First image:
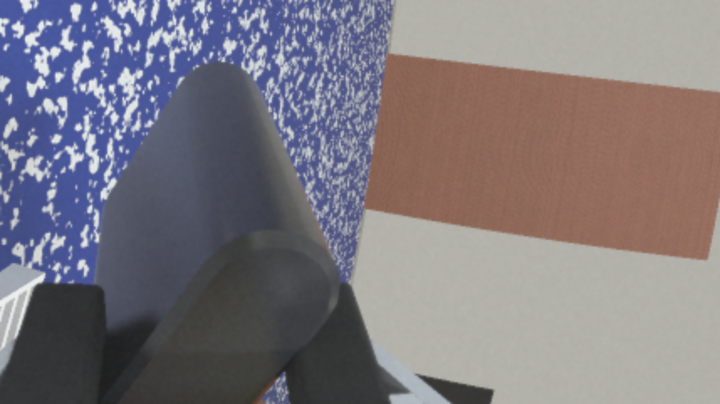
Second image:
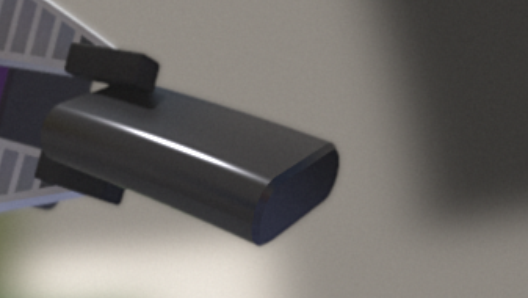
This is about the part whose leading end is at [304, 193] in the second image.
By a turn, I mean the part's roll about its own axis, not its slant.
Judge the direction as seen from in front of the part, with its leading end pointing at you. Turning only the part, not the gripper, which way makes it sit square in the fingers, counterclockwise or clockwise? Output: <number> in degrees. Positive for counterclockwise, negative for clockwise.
-32
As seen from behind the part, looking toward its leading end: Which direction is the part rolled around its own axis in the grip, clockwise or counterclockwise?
Clockwise
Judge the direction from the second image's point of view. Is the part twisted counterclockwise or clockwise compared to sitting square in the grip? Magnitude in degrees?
Counterclockwise, 32 deg
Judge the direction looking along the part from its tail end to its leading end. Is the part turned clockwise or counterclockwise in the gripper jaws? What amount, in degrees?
Clockwise, 32 deg
